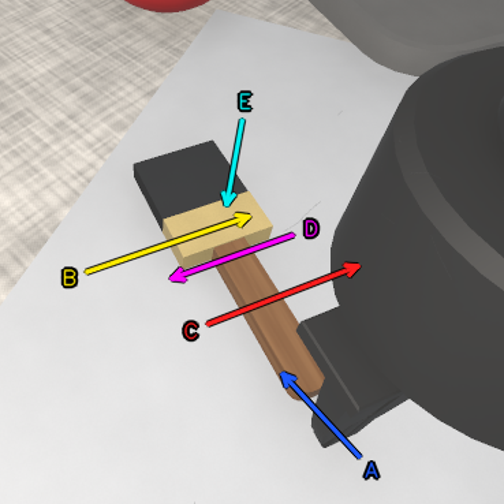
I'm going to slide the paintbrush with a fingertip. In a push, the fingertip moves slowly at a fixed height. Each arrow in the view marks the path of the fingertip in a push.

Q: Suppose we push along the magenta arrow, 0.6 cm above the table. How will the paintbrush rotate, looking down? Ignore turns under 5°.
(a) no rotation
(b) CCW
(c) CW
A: c
